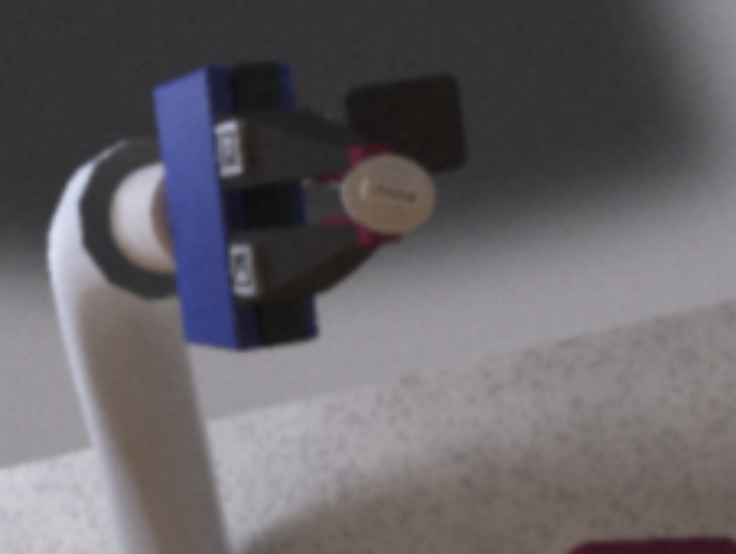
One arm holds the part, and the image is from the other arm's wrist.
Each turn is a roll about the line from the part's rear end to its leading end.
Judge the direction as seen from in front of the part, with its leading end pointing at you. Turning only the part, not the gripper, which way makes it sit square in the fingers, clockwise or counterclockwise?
Counterclockwise
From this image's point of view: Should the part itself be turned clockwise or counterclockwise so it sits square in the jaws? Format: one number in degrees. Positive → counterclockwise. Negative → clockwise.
18
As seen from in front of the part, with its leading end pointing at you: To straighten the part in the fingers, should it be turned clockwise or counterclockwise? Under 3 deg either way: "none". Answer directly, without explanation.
Counterclockwise
